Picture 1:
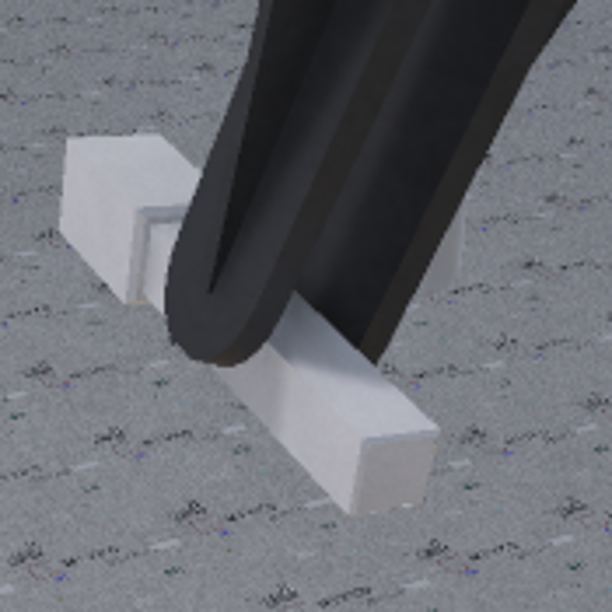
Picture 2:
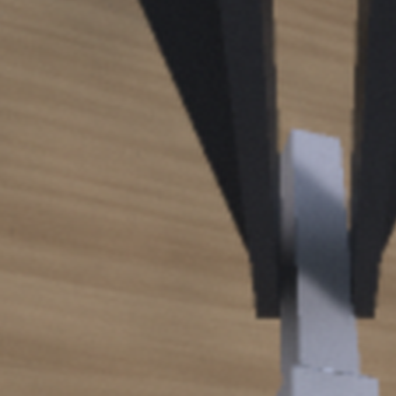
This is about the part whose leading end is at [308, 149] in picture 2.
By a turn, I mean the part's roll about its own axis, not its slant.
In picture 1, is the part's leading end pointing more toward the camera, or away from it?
Toward
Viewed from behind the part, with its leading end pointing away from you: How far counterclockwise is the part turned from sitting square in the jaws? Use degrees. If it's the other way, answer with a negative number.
-19
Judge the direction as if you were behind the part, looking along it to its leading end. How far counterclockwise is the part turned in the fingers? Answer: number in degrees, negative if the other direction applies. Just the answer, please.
-19
